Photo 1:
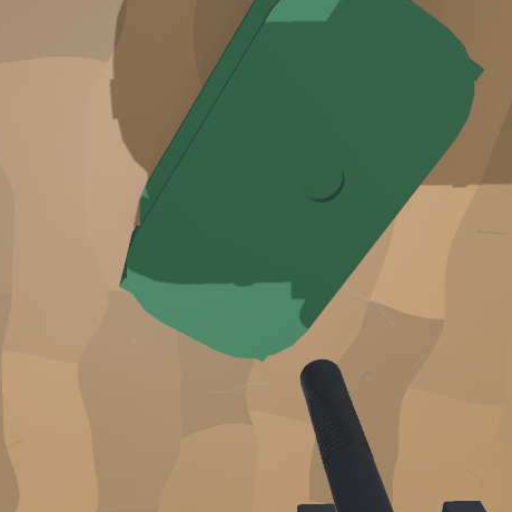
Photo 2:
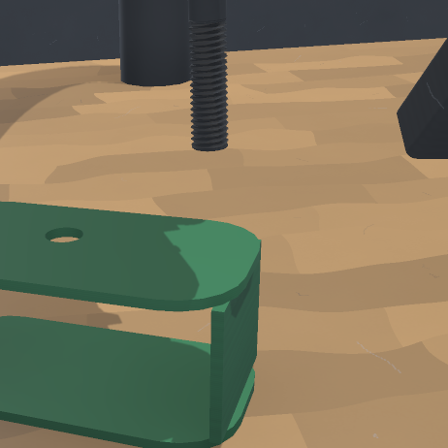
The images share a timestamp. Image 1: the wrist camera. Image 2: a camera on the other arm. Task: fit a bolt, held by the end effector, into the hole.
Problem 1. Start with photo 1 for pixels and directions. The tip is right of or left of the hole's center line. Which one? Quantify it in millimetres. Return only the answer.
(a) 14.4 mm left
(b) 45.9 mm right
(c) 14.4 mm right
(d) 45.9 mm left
a
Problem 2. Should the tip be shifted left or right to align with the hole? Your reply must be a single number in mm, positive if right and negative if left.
14.4
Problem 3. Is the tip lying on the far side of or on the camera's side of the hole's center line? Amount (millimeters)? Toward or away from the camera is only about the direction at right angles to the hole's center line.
38.1 mm to the far side
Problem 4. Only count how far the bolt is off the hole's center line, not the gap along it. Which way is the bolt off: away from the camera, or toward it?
away
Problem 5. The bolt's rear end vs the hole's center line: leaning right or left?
right
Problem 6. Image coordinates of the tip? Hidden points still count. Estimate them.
[320, 376]
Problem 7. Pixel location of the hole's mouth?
[322, 181]
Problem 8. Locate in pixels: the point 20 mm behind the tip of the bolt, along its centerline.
[336, 426]
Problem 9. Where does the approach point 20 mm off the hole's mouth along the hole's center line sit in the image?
[335, 211]
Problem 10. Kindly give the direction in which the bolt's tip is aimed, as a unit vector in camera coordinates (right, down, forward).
[-0.07, -0.47, 0.88]
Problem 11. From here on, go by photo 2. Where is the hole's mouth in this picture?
[64, 234]
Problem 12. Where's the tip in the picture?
[209, 146]
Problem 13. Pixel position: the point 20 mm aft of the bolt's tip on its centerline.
[208, 72]
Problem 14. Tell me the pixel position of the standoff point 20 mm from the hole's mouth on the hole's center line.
[59, 164]
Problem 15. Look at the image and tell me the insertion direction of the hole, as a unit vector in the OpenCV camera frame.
[0.05, 0.91, 0.41]
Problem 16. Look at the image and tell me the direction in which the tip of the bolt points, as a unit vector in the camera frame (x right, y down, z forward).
[0.08, 0.92, 0.38]
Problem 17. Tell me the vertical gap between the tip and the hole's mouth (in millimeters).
20.8
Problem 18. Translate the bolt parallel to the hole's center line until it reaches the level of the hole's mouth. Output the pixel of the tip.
[208, 219]
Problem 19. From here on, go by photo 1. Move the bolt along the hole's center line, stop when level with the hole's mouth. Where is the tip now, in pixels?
[309, 332]
